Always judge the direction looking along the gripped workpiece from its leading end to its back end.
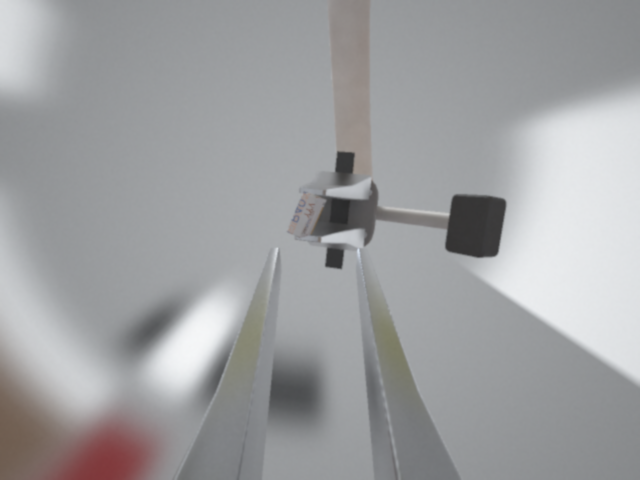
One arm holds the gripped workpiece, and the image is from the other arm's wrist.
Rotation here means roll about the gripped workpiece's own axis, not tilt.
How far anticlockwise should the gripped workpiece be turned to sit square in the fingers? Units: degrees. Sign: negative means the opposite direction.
18
